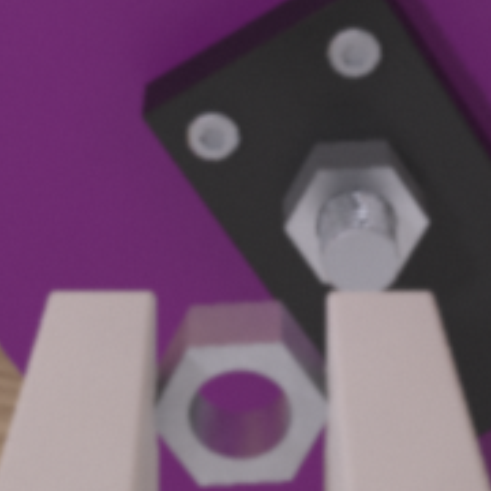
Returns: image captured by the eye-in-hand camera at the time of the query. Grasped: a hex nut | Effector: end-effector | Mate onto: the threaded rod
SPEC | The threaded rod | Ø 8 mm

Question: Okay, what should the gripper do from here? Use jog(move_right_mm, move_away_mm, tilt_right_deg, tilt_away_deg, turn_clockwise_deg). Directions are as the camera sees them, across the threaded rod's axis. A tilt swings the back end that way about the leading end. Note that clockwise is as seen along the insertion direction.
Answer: jog(11.6, 6.7, 0, 0, 0)
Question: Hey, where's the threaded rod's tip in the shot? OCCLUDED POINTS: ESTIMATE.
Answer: [361, 263]
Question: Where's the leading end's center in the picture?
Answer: [240, 369]
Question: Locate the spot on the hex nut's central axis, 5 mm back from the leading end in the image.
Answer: [240, 402]
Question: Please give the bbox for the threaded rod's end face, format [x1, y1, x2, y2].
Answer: [322, 228, 399, 297]
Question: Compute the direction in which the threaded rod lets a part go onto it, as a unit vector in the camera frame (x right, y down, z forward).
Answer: [0.00, -0.32, 0.95]
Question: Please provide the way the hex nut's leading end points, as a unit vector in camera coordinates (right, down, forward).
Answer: [0.00, -0.32, 0.95]
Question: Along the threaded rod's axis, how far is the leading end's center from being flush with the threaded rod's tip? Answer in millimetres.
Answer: 28.9 mm
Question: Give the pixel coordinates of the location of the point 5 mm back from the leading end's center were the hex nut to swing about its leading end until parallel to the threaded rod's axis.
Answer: [240, 402]
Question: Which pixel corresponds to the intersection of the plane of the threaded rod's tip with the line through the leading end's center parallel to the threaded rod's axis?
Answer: [240, 209]
